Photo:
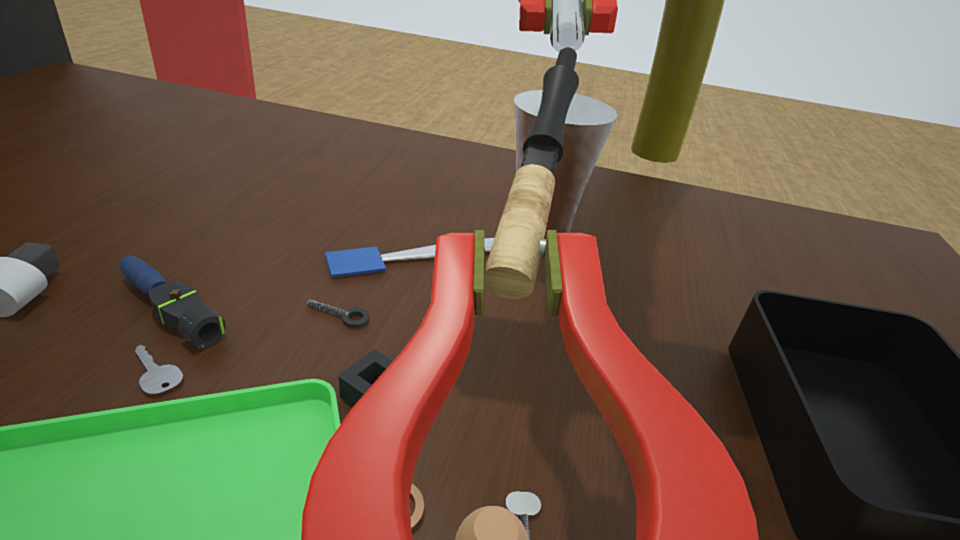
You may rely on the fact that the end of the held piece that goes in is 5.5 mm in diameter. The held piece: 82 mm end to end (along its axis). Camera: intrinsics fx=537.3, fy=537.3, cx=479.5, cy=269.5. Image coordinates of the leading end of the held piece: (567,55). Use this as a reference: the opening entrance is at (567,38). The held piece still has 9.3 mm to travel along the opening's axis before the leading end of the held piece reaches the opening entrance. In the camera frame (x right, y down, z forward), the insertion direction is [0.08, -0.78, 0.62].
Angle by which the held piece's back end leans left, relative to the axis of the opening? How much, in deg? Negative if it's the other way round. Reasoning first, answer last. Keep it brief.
Leading end at (567,55)
50 mm back along its center line: (536,173)
If it were straight, that would be at (572,171)
The difference has a component of 35.5 px left
At about 4.36 px/mm, that's 35.5 / 4.36 = 8.1 mm
Its back end leans asin(8.1 / 50) = 9° that way, so its leading end points right
So: +9

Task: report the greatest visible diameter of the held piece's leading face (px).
19 px

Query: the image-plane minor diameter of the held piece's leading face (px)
17 px

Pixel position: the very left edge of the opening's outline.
(556,39)

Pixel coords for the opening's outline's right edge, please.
(578,37)

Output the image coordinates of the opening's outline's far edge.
(567,48)

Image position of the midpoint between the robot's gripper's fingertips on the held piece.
(514,242)

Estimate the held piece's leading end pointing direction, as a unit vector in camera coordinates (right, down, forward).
[0.24, -0.78, 0.58]

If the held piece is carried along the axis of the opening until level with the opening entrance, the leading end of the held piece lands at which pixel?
(567,39)

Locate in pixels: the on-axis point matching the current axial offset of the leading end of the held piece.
(568,55)
